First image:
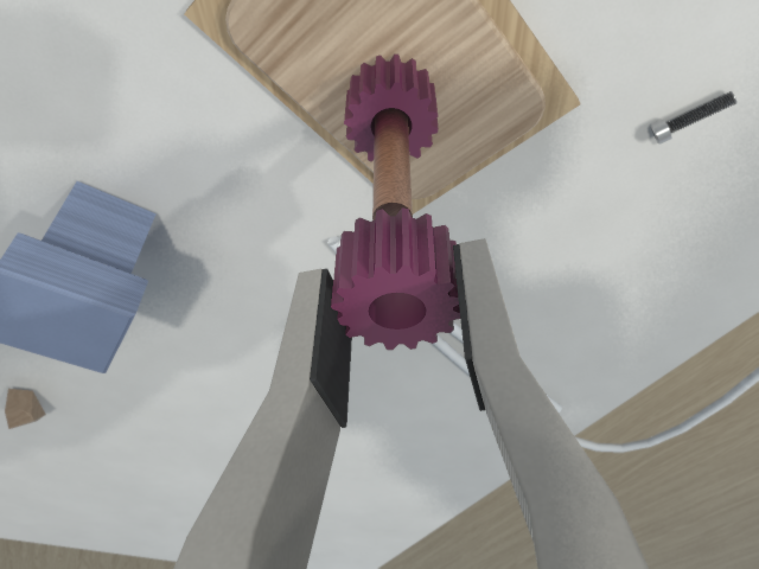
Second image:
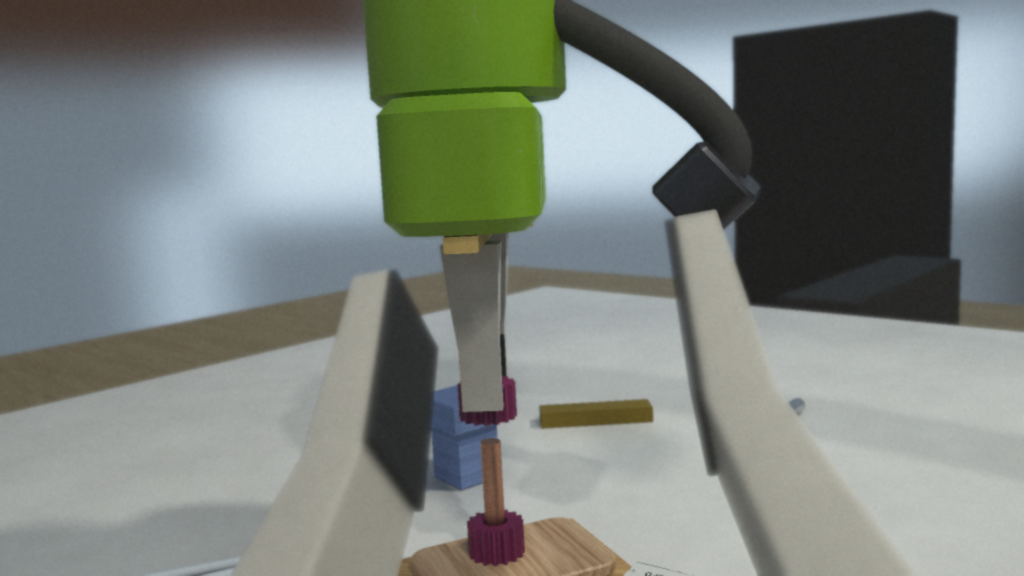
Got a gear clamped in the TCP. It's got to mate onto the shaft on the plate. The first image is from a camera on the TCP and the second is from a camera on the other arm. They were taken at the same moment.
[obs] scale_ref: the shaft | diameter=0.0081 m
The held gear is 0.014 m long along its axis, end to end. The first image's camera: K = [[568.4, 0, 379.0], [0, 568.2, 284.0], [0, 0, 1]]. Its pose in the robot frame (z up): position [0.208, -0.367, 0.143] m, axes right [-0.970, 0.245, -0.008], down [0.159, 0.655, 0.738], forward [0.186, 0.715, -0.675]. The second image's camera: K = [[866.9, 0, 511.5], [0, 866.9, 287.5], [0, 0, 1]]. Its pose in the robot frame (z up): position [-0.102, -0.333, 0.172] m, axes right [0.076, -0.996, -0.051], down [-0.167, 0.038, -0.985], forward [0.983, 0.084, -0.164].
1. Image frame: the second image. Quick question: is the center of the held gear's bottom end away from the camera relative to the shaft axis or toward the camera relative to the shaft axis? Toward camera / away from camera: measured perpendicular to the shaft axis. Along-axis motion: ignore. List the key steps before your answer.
The second image: leading end at (488, 416), shaft at (490, 441)
The first image: leading end at (396, 254), shaft at (392, 218)
Let g be the gap along the axis, d the offset away from the second image's camera, and s the offset to the right in the second image
s ≈ -0.3 mm
In the second image it looks 9.6 mm out along the axis: 0.94 g + 0.33 d = 9.6
In the first image it looks 0.7 mm across the axis (right is positive): -0.94 d - 0.34 s = 0.7
Solving: g = 10.4 mm, d = -0.6 mm
Answer: toward
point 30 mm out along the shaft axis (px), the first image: (393, 338)
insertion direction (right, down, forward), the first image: [0.01, -0.74, 0.67]
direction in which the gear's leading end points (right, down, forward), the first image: [0.01, -0.74, 0.67]
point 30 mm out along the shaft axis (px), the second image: (486, 368)
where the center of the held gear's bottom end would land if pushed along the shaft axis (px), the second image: (489, 442)
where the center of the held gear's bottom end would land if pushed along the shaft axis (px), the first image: (396, 218)
